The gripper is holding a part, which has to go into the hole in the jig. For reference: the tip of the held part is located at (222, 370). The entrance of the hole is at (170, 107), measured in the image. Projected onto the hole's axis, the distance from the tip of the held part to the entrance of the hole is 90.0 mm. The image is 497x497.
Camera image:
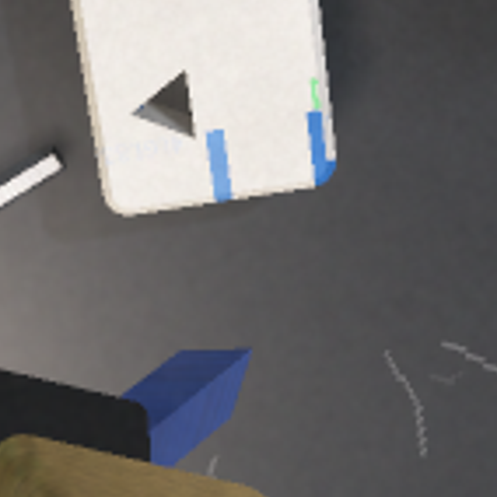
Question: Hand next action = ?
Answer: Swing the part's rear end 30° right and 5° up in the image, pivoting on its tip. Twist it 25° counterclockwise, as seen from its rear end. Shift the part 5.2 mm left. Then push it straight in.
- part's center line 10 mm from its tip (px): (164, 417)
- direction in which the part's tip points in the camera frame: [0.56, -0.46, 0.69]
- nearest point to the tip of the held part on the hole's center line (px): (162, 371)
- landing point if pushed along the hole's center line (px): (211, 106)
